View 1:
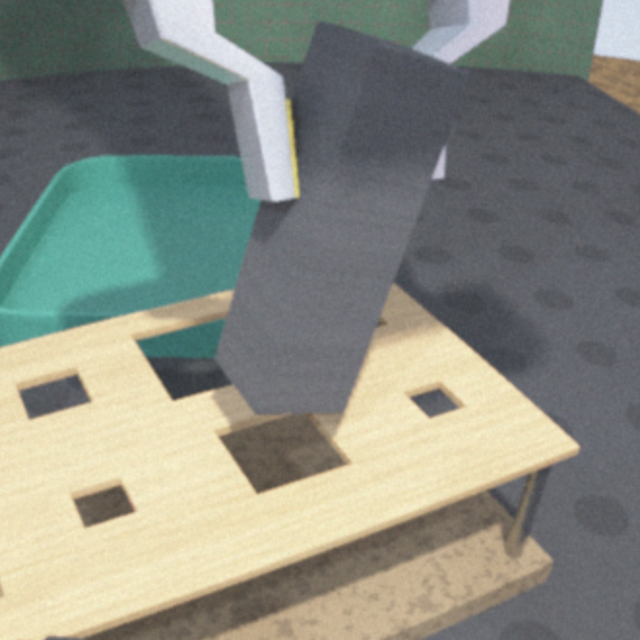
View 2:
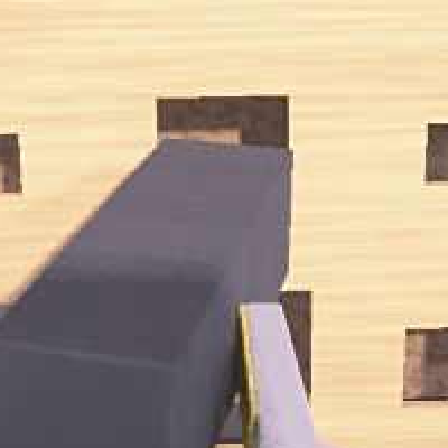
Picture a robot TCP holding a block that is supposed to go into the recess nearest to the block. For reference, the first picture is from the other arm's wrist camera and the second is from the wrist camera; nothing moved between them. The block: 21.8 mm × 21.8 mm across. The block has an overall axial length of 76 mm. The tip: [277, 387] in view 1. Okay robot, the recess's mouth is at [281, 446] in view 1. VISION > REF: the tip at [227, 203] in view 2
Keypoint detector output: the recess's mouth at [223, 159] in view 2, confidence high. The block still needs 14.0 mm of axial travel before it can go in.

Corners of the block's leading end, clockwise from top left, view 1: [217, 362], [297, 364], [339, 413], [255, 414]
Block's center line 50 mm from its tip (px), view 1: [350, 170]
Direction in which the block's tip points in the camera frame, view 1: [-0.30, 0.80, 0.51]
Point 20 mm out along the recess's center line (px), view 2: [231, 196]
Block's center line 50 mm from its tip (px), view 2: [144, 335]
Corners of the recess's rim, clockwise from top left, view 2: [155, 97], [289, 94], [288, 220], [158, 223]
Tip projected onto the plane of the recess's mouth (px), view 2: [221, 177]
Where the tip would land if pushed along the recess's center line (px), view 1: [276, 437]
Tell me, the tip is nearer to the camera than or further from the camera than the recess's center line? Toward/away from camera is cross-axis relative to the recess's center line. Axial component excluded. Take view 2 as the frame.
Further
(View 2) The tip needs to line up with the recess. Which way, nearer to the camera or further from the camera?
Nearer
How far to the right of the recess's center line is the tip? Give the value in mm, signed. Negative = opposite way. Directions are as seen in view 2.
-1.0
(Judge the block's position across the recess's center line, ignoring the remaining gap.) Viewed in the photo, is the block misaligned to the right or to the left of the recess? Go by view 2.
Left
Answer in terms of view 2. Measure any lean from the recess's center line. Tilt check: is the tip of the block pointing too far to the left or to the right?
right
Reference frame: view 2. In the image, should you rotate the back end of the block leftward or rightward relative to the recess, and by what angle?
Rightward, 16°
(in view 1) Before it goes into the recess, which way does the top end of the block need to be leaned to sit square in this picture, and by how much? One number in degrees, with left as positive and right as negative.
14°
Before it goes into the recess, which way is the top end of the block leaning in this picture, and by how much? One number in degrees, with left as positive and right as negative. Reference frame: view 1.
-14°
